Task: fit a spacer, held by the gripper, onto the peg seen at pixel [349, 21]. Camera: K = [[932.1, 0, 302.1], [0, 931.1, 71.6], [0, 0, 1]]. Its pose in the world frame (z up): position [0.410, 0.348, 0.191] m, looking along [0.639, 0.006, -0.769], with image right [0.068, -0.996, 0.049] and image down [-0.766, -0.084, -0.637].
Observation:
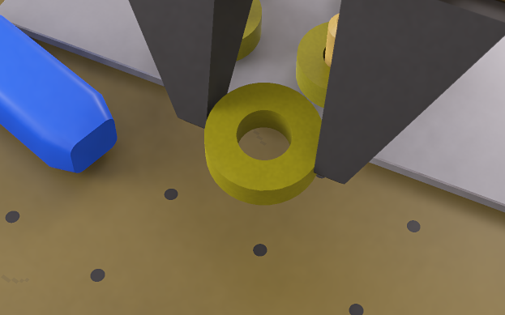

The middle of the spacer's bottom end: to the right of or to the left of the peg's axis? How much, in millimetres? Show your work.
Leading end at [263, 151], peg at [349, 21]
Gap along the axis ≈ 3.3 mm
Pushed straight on, it lands at [263, 161]
Its miss has a component of 73.4 px to the left
Scale that way ≈ 4.87 px/mm
Offset = 73.4 / 4.87 = 15.1 mm
Final answer: Left, 15.1 mm
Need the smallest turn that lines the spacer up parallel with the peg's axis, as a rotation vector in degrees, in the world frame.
[-1, 9, 0]
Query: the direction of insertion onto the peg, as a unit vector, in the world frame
[0.00, 0.00, -1.00]
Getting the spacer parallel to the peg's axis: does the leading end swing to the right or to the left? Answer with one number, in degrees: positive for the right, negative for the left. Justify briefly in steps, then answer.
Leading end at [263, 151]
10 mm back along its center line: [264, 127]
If it were straight, that would be at [264, 120]
The difference has a component of 0.8 px to the right
At about 5.53 px/mm, that's 0.8 / 5.53 = 0.1 mm
Its top leans asin(0.1 / 10) = 1° that way, so its leading end points to the left
Final answer: 1
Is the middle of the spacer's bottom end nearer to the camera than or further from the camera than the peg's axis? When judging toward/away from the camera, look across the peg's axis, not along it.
Nearer
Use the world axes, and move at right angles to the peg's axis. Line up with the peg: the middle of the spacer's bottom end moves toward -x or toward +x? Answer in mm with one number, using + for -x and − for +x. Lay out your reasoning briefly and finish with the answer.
Move to the right ≈ 15.1 mm, along [0.00, -1.00, 0.00]
Move further from the camera ≈ 38.4 mm, along [1.00, 0.00, 0.00]
x: 15.1 × 0.0 + 38.4 × 1.0 = 38.4 mm
Final answer: -38.4
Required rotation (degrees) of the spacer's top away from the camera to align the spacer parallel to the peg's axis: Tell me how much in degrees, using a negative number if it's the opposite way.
9
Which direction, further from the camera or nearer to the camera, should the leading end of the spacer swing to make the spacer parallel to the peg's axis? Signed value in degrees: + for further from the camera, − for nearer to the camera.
-9
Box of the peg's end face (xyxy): [336, 12, 362, 31]
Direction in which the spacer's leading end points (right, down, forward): [-0.05, 0.50, 0.86]
